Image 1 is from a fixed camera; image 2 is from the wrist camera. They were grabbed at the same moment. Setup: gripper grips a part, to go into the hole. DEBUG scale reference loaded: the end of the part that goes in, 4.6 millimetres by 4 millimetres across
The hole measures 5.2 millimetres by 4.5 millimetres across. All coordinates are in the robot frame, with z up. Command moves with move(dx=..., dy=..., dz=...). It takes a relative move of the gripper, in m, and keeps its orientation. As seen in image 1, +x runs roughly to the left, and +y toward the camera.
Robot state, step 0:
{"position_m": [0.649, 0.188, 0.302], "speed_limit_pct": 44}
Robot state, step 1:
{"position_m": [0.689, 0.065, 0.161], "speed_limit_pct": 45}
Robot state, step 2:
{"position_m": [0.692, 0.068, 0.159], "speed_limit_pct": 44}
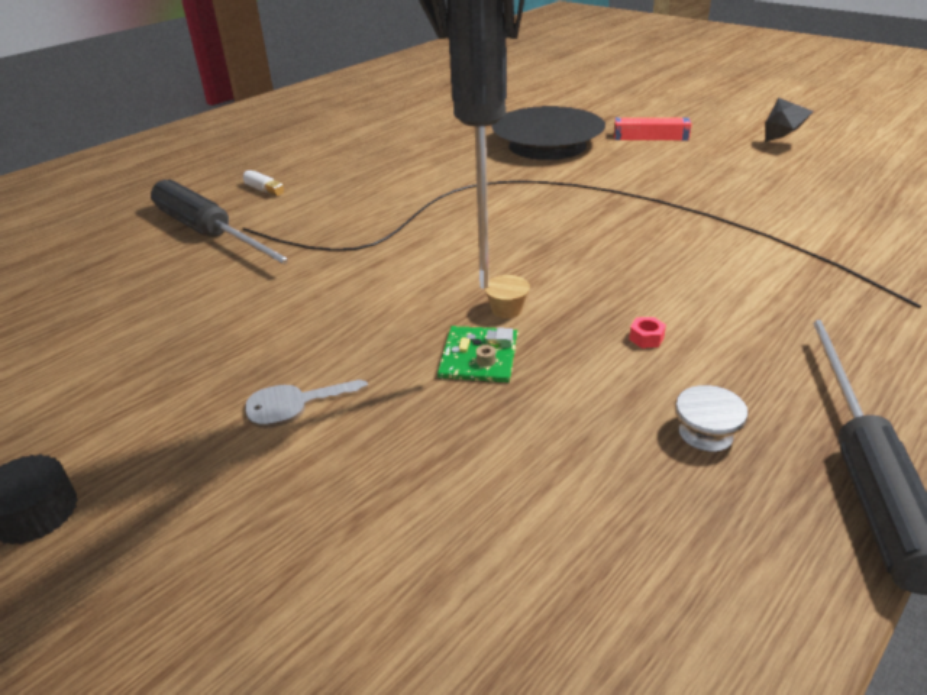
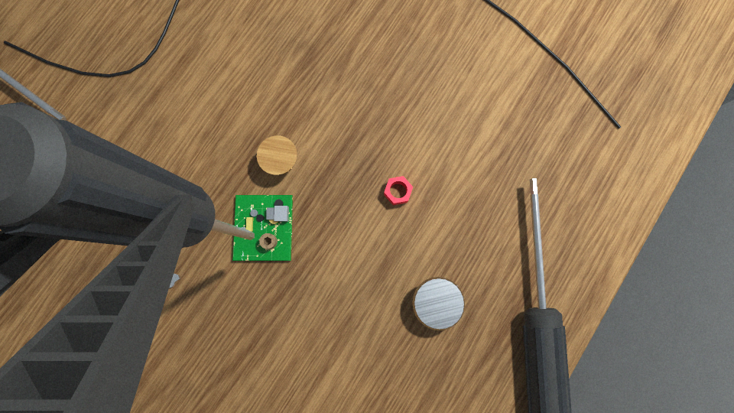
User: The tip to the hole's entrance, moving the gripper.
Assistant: move(dx=0.000, dy=0.000, dz=-0.037)

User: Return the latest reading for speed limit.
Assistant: 44%
